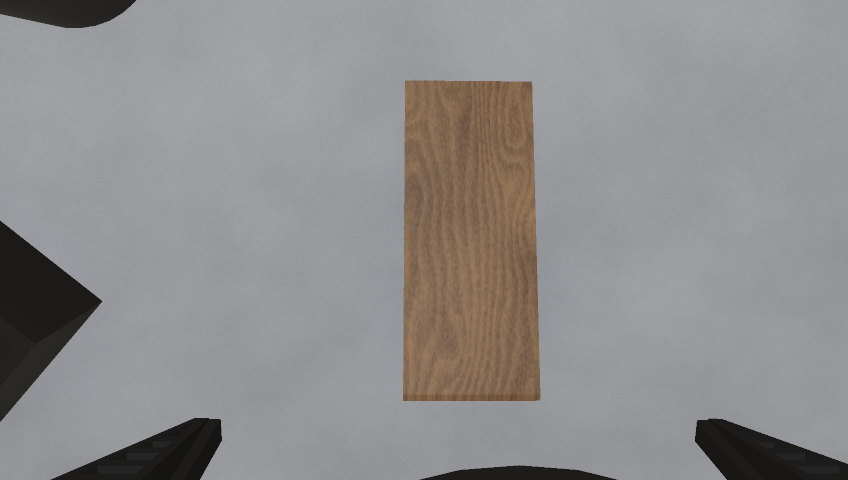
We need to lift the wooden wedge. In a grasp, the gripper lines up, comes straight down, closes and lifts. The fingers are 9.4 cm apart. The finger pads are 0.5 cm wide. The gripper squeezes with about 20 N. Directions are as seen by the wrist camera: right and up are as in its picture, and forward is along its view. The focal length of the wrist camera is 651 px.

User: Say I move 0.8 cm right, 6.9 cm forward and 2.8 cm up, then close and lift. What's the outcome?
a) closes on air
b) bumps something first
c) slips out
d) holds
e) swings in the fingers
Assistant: d

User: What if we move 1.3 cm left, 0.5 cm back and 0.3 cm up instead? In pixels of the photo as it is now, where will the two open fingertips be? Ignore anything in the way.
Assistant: (146, 419) and (637, 420)

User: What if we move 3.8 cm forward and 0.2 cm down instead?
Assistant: (268, 394) and (633, 395)

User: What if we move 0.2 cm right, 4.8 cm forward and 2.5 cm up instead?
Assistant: (285, 284) and (630, 287)

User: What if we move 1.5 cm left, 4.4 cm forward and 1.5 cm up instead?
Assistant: (216, 323) and (571, 324)

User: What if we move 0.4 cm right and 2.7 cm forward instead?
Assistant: (274, 396) and (664, 397)

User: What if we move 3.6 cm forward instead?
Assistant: (266, 387) and (635, 388)
